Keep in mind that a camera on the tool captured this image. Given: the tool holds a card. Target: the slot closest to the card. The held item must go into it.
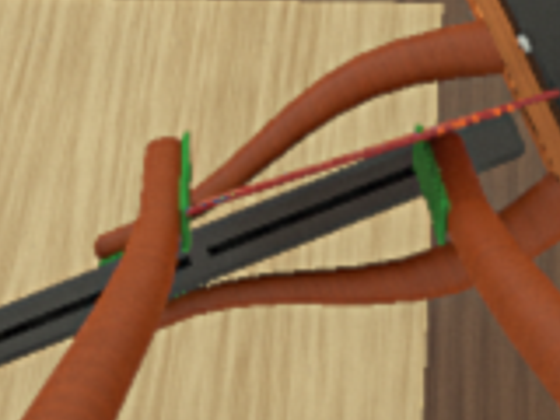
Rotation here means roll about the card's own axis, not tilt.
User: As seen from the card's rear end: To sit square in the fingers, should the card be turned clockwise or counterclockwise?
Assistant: clockwise

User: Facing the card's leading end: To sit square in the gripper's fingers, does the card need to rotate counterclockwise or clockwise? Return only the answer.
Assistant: counterclockwise

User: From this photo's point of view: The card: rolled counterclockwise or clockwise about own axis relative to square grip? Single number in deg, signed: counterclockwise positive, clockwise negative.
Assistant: 16
